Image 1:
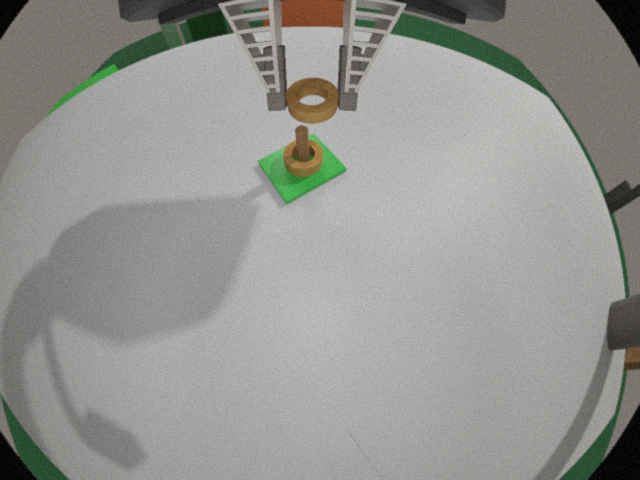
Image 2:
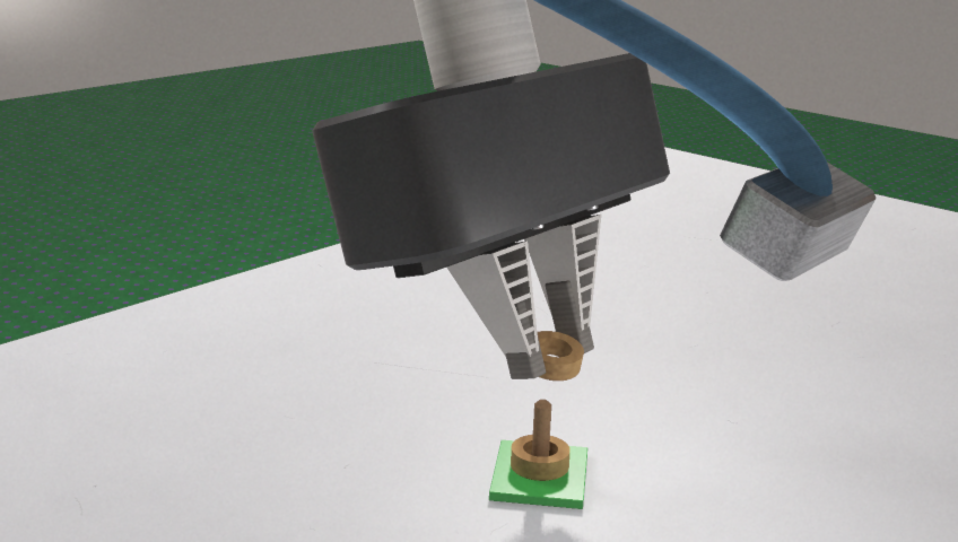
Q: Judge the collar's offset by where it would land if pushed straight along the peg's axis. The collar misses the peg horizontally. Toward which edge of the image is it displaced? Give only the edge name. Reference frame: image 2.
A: right
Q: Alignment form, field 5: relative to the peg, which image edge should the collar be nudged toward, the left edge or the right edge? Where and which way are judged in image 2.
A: Left edge
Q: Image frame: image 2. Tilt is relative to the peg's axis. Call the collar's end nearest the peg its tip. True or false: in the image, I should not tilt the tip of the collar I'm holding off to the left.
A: True
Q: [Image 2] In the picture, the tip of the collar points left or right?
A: left
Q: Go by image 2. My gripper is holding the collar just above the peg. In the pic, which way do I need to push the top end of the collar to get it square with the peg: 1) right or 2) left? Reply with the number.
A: 2
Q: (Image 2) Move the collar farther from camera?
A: No
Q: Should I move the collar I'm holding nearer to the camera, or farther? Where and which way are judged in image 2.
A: I should move it nearer.
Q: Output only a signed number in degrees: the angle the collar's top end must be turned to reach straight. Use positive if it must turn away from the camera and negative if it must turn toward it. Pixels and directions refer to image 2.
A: 7.9
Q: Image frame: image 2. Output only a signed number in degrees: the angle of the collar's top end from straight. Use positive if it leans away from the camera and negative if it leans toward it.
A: -7.9
